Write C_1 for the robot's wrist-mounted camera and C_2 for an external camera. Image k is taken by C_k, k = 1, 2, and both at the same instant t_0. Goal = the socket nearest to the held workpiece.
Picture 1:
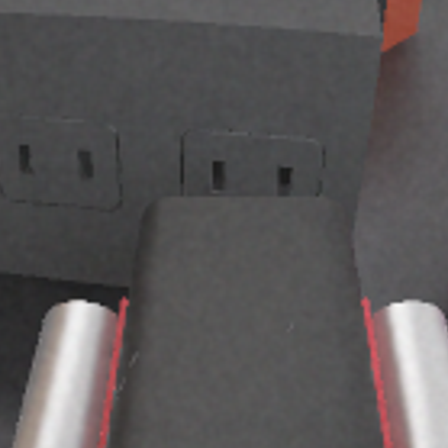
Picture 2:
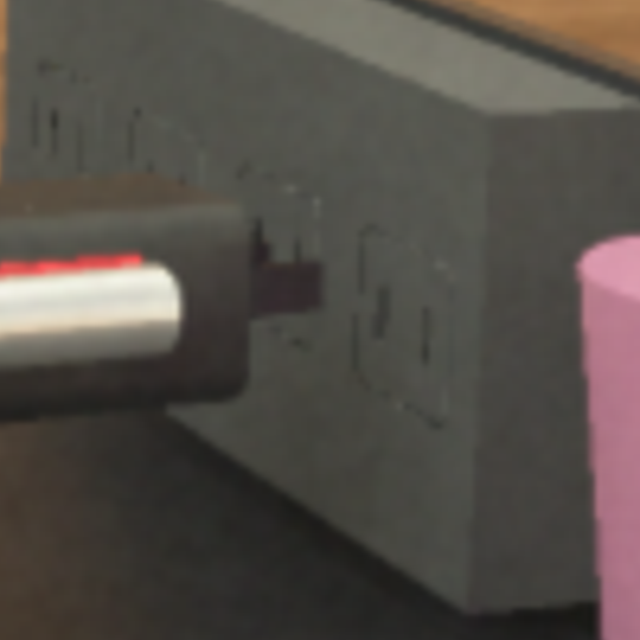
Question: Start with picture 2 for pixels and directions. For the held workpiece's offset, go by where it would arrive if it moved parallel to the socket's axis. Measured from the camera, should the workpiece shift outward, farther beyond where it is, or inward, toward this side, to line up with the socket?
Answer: Outward
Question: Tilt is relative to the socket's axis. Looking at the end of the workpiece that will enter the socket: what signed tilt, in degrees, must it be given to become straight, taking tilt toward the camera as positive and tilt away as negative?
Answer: 5°
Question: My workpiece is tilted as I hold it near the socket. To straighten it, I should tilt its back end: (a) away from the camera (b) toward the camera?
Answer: a
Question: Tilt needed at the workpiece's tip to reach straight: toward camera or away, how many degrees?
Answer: Toward, 5°
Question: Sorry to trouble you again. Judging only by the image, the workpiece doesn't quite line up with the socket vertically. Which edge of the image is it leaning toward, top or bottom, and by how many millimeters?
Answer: Top, 7.3 mm
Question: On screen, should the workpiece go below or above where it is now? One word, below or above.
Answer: below
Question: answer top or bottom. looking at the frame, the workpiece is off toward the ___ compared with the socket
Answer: top
